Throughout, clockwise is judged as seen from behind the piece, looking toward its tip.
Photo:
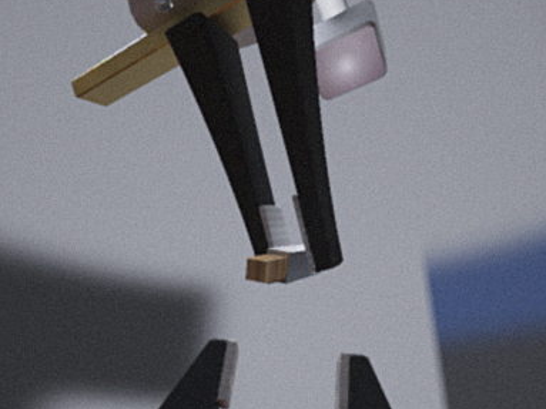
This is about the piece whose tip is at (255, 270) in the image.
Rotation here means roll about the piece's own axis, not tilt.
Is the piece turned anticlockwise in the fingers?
yes
